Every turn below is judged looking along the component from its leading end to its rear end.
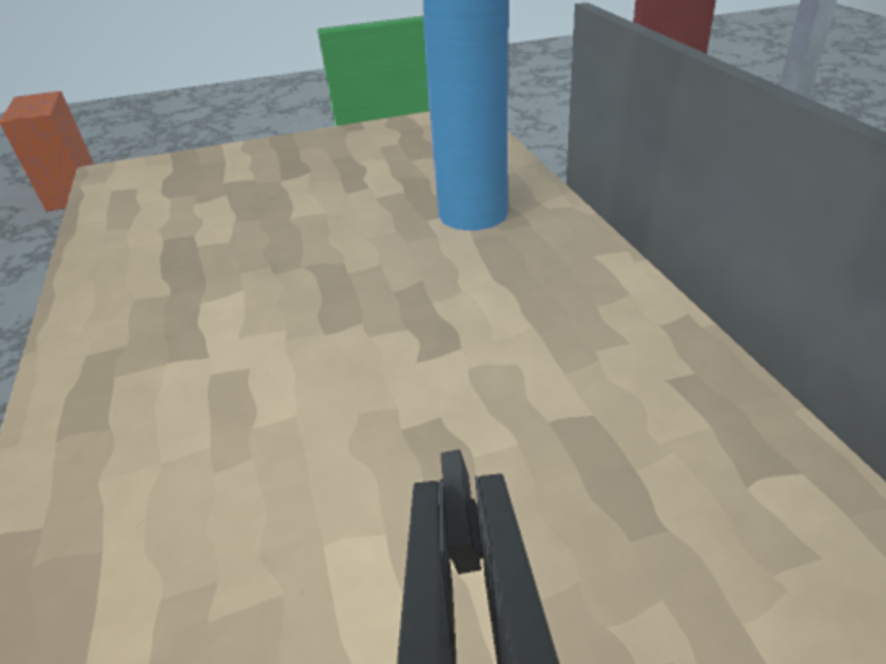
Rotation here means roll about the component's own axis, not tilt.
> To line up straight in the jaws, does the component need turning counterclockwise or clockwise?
counterclockwise
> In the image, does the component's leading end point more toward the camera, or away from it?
away
